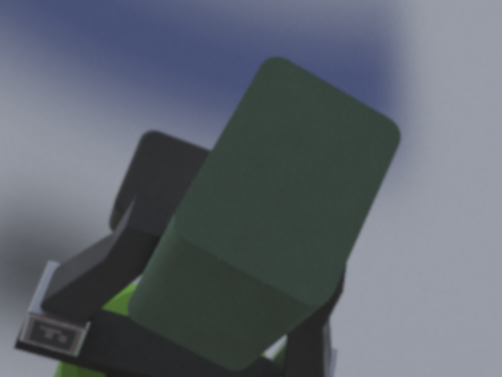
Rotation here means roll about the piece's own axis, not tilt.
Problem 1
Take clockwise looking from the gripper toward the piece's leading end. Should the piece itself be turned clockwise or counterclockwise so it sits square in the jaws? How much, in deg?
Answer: clockwise, 11°
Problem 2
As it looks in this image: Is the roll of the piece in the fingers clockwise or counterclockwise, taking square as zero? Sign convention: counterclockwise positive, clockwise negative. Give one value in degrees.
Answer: -11
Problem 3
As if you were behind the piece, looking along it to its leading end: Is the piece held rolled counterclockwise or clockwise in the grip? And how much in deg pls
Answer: counterclockwise, 11°
